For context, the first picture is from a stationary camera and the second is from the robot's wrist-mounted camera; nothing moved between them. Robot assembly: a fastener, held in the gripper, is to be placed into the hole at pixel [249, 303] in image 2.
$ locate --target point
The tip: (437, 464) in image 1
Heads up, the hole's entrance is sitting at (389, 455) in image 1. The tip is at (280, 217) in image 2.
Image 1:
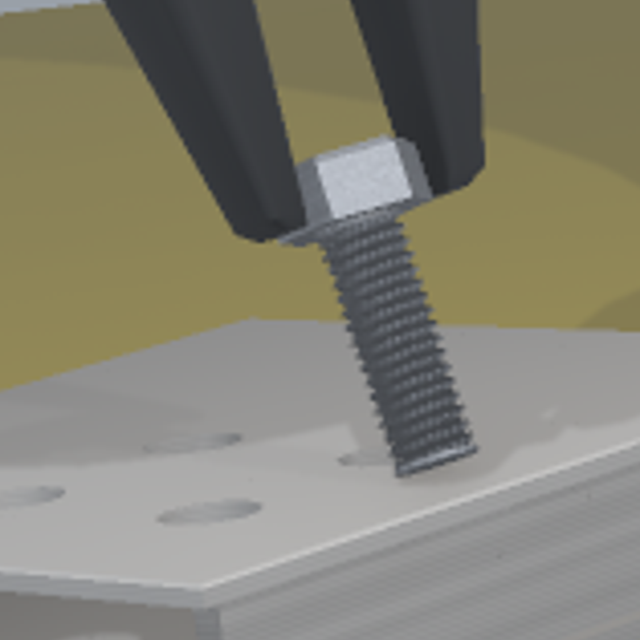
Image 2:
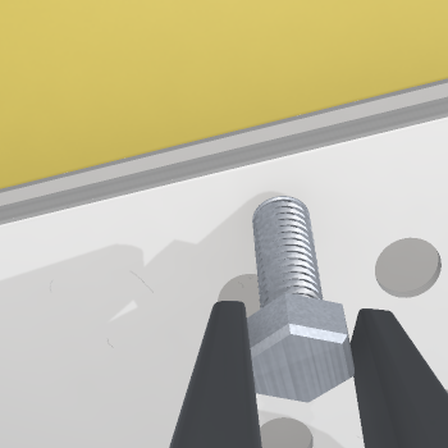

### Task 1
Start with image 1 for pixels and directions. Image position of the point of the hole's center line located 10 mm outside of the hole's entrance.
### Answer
(375, 345)

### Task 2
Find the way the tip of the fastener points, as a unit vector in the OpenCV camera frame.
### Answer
[0.30, 0.95, -0.11]

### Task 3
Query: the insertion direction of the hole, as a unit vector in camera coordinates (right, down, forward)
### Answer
[0.14, 0.97, 0.17]

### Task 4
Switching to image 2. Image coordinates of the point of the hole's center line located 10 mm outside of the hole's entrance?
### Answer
(252, 334)

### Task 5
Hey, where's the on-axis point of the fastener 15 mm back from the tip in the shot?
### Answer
(290, 293)

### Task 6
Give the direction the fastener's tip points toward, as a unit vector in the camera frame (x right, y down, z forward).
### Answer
[0.01, -0.73, 0.68]

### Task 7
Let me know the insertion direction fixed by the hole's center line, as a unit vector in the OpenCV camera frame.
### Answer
[0.05, -0.48, 0.88]

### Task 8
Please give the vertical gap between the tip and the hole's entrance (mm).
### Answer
1.3 mm

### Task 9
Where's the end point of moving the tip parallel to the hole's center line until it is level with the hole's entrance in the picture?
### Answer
(280, 213)

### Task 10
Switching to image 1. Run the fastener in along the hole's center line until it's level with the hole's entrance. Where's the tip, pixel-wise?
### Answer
(439, 479)

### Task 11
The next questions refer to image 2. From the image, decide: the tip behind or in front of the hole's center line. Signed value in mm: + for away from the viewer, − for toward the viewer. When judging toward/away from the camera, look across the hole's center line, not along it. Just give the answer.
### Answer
-12.7

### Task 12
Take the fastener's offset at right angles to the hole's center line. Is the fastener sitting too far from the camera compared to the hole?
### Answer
No

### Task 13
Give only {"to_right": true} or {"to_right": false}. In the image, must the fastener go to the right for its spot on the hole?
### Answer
{"to_right": false}

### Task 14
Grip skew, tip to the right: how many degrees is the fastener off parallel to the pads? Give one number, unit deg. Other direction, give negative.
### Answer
-1

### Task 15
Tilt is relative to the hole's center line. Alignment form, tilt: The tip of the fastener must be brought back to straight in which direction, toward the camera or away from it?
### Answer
The tip must be brought back 19° away from the camera.

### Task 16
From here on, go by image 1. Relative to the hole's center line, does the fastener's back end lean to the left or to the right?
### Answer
left

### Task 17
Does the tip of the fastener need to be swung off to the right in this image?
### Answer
No.
